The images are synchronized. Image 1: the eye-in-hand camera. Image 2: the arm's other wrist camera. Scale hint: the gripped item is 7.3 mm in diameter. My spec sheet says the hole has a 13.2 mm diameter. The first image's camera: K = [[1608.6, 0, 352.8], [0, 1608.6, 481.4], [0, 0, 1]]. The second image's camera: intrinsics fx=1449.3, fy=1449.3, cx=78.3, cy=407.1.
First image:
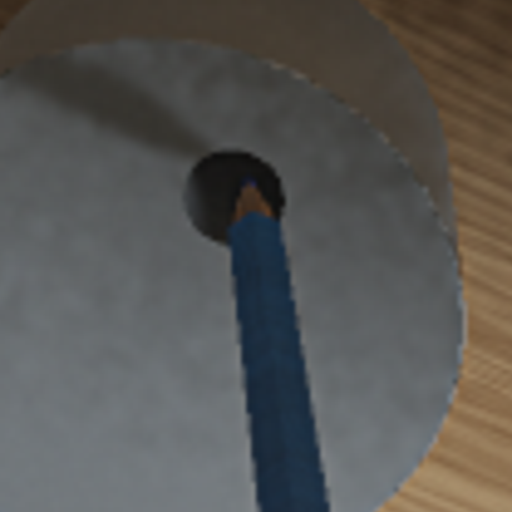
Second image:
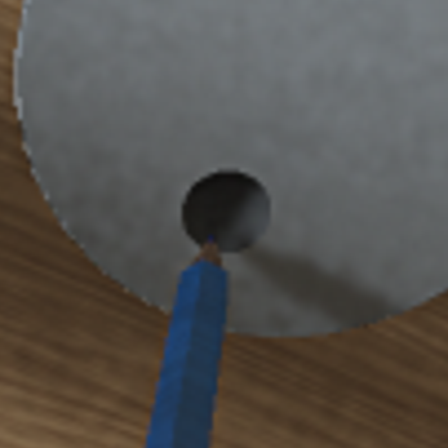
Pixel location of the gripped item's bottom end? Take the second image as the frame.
(212, 238)

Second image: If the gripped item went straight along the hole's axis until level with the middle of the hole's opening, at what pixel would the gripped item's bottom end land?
(211, 233)

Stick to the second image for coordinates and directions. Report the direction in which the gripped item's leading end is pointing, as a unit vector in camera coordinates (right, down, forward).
[0.14, -0.46, 0.88]

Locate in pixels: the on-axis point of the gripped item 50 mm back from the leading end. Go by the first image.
(275, 378)

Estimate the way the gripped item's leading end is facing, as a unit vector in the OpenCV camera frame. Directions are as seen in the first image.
[-0.11, -0.56, 0.82]

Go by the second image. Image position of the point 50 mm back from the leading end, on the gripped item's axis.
(187, 391)

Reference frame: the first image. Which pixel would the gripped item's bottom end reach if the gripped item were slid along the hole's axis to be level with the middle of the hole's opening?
(248, 174)

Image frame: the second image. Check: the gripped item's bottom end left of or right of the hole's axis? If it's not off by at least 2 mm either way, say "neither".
left

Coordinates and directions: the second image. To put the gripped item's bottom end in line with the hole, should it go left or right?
right

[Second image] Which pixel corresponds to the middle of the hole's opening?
(226, 212)

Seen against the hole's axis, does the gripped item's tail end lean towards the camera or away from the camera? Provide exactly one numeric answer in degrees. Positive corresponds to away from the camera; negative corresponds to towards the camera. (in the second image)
-5

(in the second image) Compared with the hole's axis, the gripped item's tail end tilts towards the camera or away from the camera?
towards

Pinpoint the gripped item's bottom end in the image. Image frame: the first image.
(247, 178)

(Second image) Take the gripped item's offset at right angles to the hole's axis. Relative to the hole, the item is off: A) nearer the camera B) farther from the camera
B

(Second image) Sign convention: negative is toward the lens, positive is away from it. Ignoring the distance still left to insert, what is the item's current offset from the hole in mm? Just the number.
2.9

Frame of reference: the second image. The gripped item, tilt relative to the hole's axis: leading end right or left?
right

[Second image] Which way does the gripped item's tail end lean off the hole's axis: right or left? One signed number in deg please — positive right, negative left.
-6

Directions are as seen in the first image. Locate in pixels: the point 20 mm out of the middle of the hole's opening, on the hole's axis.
(220, 260)

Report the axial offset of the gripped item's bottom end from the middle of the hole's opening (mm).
1.5 mm

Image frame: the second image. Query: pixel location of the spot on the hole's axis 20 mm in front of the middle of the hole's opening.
(237, 272)

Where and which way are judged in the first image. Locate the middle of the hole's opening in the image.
(233, 199)
